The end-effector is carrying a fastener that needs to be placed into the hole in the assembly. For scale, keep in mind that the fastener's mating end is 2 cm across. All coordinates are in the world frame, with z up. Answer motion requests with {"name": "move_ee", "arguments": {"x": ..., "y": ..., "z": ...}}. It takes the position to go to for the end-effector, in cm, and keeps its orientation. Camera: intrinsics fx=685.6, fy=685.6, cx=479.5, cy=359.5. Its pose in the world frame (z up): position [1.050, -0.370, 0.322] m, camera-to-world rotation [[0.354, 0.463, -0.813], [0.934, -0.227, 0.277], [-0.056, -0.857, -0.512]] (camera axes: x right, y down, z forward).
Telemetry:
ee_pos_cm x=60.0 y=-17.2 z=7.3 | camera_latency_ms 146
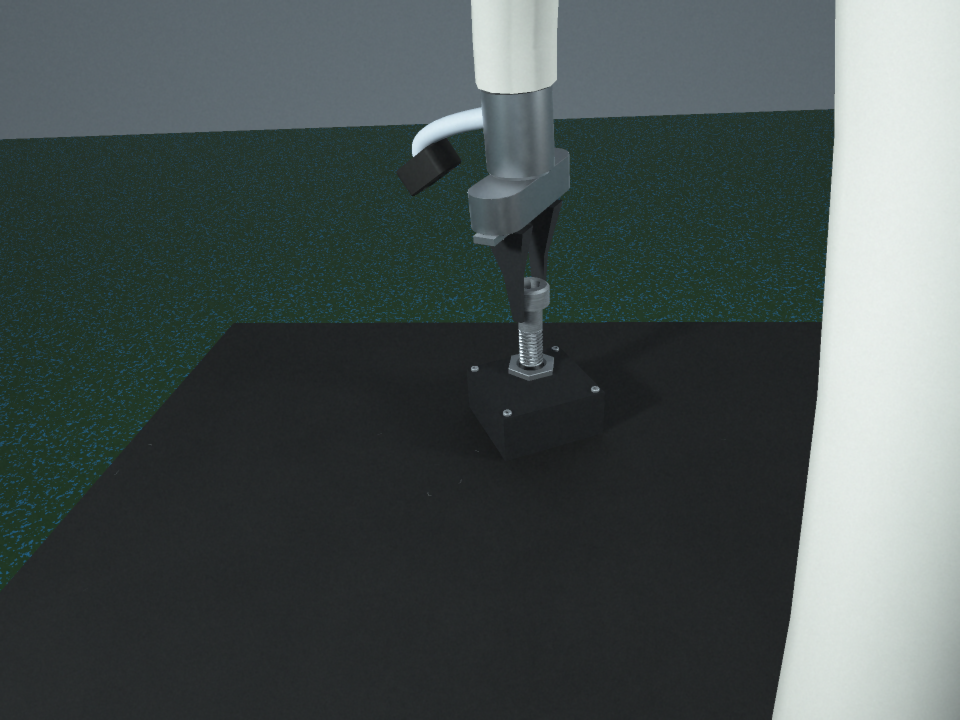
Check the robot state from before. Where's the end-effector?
x=60.0 y=-17.2 z=7.3

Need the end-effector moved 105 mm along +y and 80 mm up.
{"name": "move_ee", "arguments": {"x": 60.0, "y": -6.7, "z": 15.3}}
